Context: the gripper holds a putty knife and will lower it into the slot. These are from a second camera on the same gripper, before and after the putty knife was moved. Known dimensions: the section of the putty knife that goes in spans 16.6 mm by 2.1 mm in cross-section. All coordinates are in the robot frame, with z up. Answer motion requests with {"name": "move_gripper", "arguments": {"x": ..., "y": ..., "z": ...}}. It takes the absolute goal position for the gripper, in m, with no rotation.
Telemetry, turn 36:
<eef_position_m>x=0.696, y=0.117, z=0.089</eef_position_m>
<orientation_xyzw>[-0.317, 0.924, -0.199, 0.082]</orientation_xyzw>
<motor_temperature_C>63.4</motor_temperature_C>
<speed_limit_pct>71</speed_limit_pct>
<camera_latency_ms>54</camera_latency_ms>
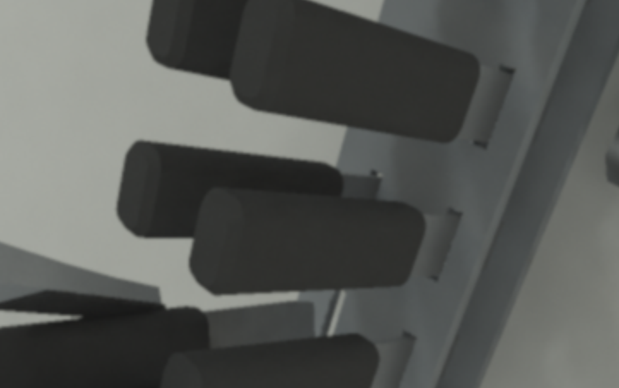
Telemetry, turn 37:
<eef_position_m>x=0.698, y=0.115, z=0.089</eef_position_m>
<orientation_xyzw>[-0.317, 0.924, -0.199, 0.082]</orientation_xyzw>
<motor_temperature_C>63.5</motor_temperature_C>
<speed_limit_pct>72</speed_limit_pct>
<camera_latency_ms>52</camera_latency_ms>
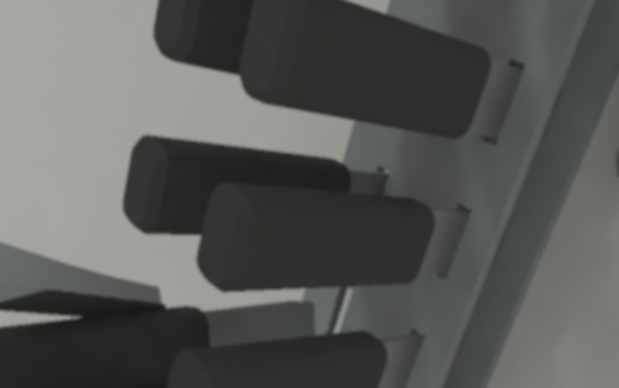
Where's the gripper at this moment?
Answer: x=0.698, y=0.115, z=0.089

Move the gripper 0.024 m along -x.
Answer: {"name": "move_gripper", "arguments": {"x": 0.674, "y": 0.115, "z": 0.089}}

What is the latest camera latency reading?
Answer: 52 ms

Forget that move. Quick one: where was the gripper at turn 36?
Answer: x=0.696, y=0.117, z=0.089
